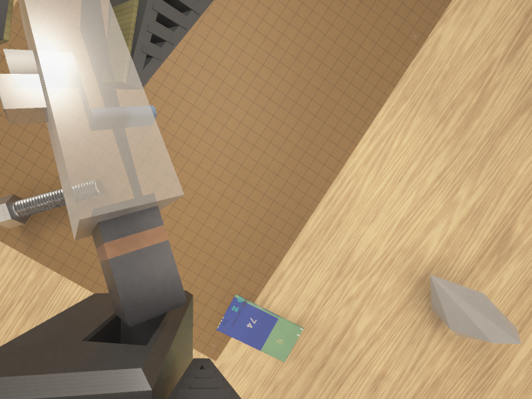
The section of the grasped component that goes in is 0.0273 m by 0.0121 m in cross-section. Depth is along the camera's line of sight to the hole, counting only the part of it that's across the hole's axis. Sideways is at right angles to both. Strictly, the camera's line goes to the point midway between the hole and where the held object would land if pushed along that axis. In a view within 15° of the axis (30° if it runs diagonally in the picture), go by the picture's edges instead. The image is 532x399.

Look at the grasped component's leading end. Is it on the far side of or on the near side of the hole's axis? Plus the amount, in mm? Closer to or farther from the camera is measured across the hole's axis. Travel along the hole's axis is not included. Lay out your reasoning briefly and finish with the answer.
Tip at [147, 309], hole at [133, 320]
Gap along the axis ≈ 3.0 mm
Pushed straight in, it lands at [146, 322]
Its miss has a component of 3.1 px to the near side
Scale that way ≈ 1.3 px/mm
Offset = 3.1 / 1.3 = 2.4 mm
=> near side, 2.4 mm

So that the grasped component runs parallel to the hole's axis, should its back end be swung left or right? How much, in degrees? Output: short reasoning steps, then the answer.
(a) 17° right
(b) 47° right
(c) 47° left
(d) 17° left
Tip at [147, 309]
50 mm back along its center line: [90, 121]
If it were straight, that would be at [151, 114]
The difference has a component of 61.5 px left
At about 4.27 px/mm, that's 61.5 / 4.27 = 14.4 mm
Its back end leans asin(14.4 / 50) = 17° that way, so its tip points right
=> a

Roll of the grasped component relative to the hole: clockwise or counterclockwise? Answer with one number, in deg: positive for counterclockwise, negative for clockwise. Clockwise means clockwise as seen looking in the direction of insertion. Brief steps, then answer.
Across its tip, its midline runs from [122, 320] to [169, 299]
Matched to the hole, that would run from [124, 317] to [169, 301]
So it's rolled about 28° counterclockwise
=> 28

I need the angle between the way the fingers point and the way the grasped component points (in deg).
31°

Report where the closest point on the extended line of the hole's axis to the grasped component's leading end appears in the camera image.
[134, 308]
